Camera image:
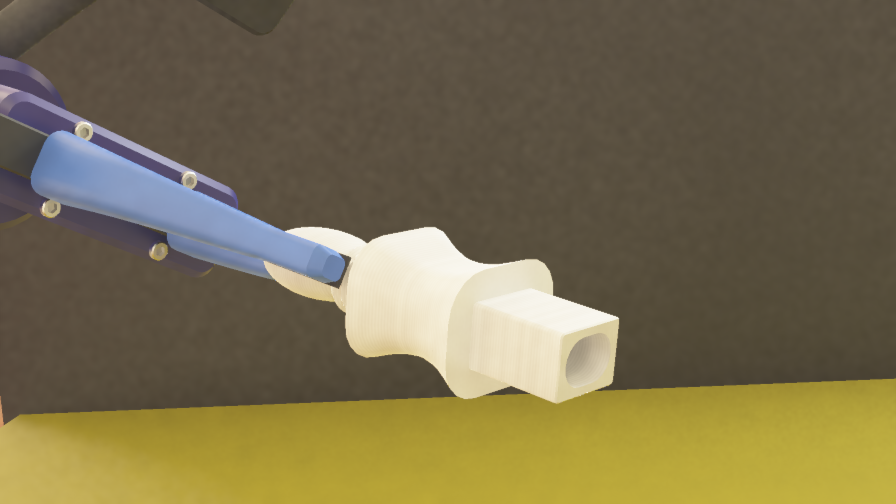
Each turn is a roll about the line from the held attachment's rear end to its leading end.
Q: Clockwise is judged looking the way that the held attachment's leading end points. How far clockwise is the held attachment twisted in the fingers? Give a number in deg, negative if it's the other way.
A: 26.8

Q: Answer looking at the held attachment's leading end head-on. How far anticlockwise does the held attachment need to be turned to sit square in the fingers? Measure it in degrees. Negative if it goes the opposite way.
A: -26.8

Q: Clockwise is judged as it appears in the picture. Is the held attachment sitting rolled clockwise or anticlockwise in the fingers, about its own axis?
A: Anticlockwise

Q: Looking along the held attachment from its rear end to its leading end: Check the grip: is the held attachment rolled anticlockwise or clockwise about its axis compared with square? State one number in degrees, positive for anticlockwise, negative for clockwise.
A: -26.8
